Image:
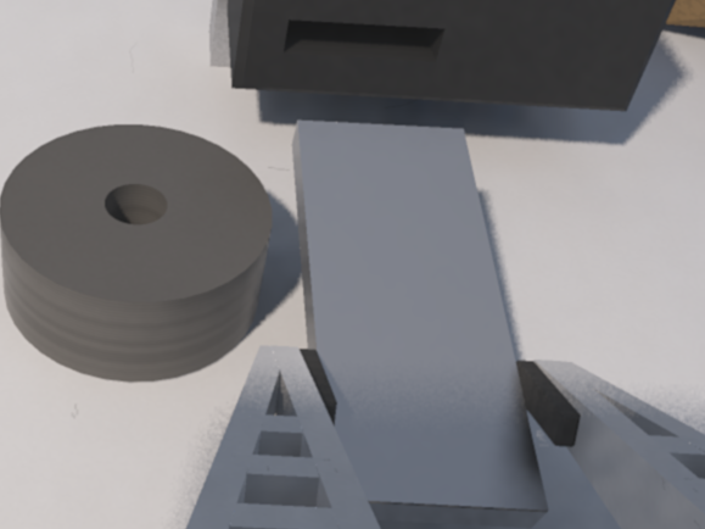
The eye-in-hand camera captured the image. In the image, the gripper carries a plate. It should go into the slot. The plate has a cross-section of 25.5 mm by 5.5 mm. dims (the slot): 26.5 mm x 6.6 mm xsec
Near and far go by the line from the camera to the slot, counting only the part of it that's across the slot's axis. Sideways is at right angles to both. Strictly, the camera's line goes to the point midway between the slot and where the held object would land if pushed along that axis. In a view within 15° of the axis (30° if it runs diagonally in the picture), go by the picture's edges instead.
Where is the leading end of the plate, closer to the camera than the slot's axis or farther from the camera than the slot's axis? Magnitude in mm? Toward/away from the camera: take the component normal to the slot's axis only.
2.6 mm farther
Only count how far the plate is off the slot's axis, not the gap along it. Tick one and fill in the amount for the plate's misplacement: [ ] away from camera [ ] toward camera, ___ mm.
Away from camera, 2.6 mm
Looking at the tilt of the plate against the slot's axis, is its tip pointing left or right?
right
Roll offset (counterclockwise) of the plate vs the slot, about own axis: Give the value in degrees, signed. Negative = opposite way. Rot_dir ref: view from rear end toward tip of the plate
0
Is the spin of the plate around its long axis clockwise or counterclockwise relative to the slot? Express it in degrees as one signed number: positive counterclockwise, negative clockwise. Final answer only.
0
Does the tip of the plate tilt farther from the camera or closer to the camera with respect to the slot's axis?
closer
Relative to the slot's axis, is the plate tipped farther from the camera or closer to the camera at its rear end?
farther
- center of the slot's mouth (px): (363, 41)
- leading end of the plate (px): (376, 135)
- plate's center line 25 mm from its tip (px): (396, 268)
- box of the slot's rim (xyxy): [283, 19, 445, 61]
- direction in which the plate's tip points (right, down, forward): [0.04, -0.79, 0.61]
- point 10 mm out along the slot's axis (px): (371, 72)
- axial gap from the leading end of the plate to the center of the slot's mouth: 23.4 mm
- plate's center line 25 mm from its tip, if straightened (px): (402, 244)
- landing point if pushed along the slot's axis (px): (356, 55)
